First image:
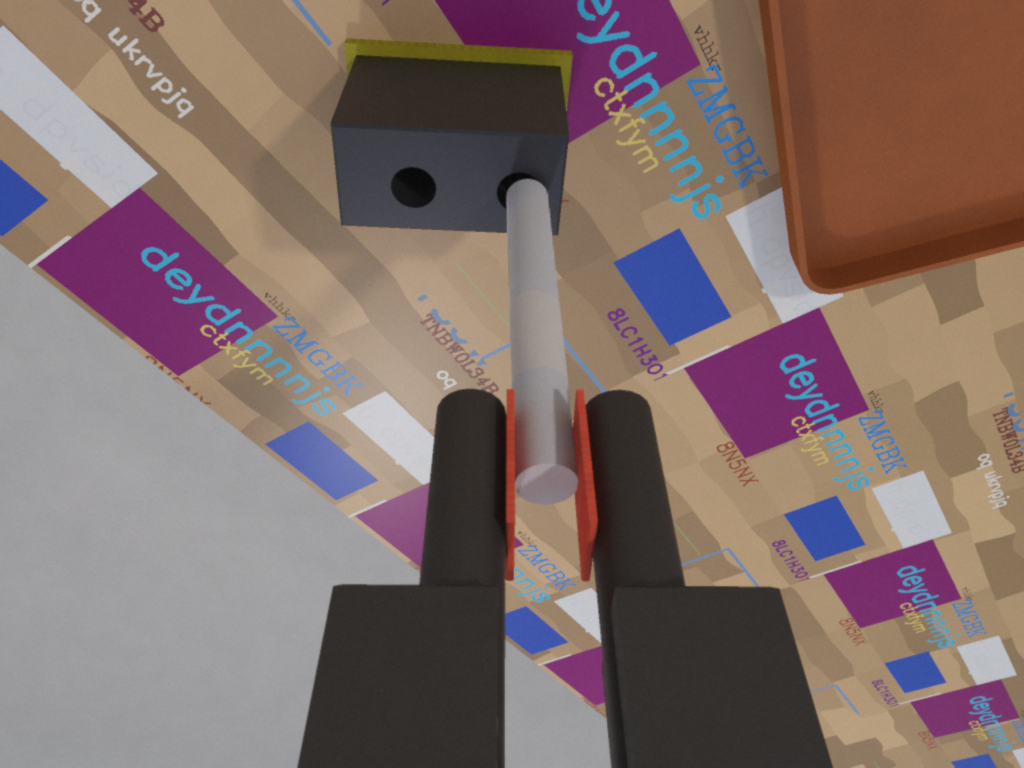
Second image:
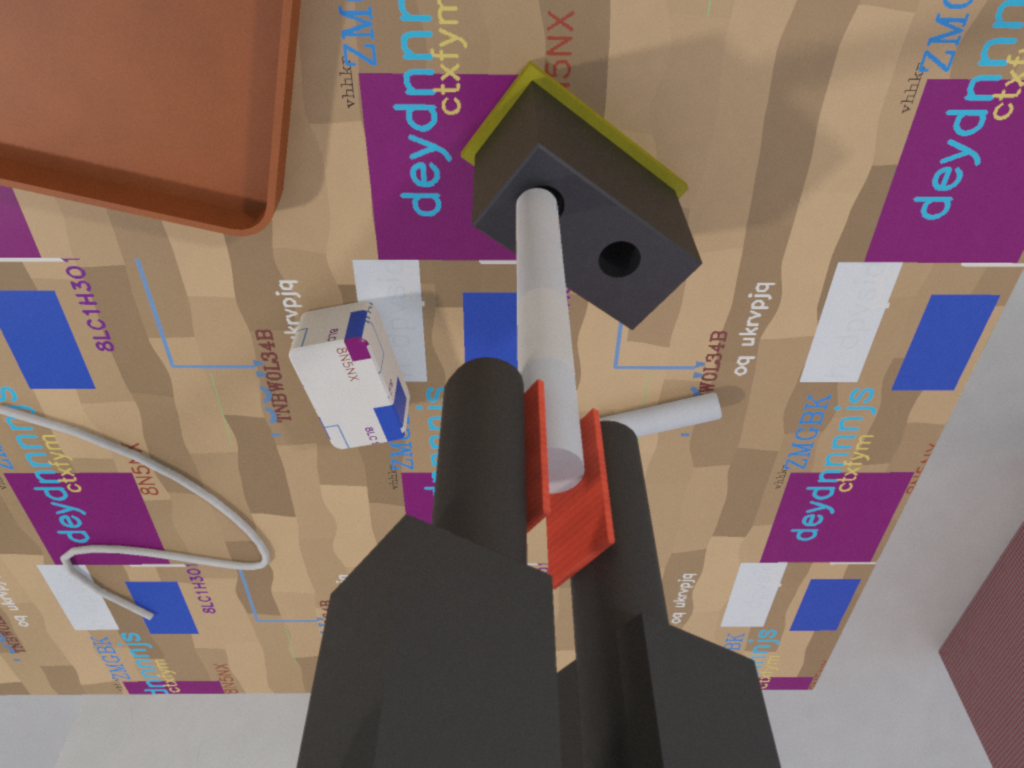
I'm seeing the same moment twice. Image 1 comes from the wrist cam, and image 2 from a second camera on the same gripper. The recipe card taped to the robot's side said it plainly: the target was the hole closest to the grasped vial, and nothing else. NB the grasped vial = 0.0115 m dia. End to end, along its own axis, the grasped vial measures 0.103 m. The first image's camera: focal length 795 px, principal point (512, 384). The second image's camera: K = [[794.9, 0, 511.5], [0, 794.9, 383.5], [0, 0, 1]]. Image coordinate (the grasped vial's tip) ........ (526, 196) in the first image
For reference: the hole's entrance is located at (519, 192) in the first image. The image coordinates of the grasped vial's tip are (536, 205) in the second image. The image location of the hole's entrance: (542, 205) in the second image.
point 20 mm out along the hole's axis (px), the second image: (545, 241)
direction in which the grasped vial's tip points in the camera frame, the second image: [0.00, -0.63, 0.77]
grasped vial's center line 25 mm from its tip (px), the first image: (530, 246)
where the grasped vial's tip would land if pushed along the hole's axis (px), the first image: (526, 192)
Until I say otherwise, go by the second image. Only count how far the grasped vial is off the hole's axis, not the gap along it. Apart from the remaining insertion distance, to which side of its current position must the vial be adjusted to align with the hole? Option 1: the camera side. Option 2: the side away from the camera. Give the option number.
2
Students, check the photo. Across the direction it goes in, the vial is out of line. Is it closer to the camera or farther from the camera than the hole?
Closer
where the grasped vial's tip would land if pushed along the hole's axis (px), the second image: (536, 202)
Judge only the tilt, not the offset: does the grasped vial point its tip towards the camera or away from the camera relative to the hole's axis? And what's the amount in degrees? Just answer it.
1° away
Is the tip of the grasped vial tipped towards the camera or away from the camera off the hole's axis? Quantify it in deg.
1° away
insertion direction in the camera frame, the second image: [-0.02, -0.64, 0.77]
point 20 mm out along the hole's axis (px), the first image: (519, 231)
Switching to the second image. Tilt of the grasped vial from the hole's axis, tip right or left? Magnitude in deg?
1° right
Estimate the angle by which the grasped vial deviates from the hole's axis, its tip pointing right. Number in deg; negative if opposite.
1
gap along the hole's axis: 2.1 mm
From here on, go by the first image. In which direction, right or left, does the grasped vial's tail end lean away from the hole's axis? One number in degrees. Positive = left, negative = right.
-1
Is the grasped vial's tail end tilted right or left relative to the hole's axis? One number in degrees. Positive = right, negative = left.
1
